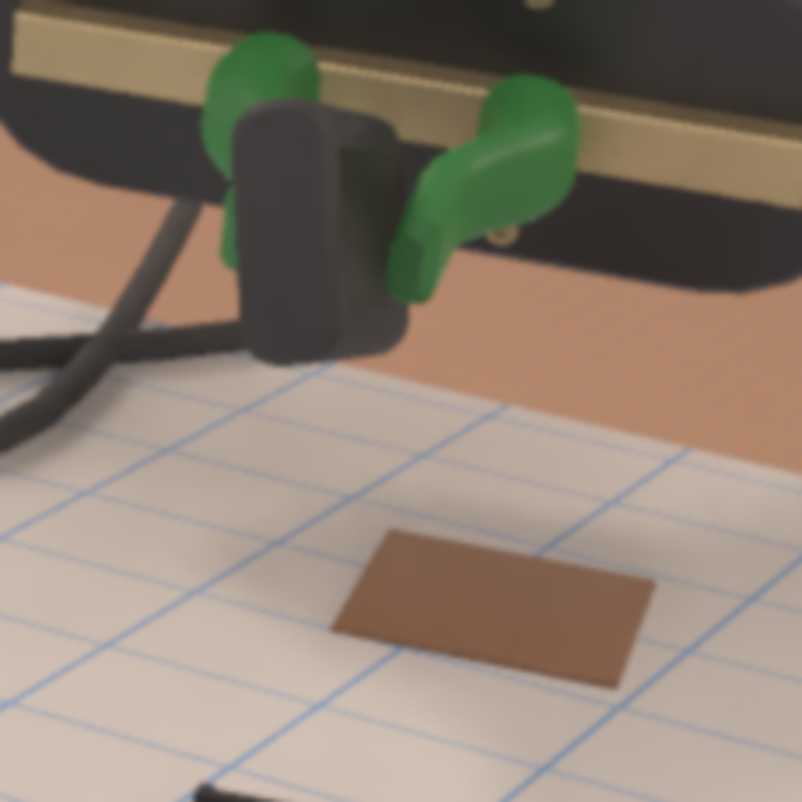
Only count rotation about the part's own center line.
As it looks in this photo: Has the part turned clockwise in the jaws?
no
